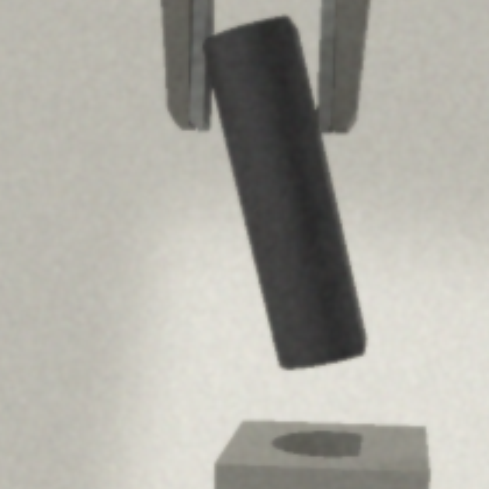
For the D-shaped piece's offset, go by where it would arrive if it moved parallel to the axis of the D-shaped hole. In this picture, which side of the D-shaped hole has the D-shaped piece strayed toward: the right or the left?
It has strayed toward the right.
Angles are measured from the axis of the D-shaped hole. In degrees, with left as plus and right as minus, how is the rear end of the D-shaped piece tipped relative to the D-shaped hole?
+14°
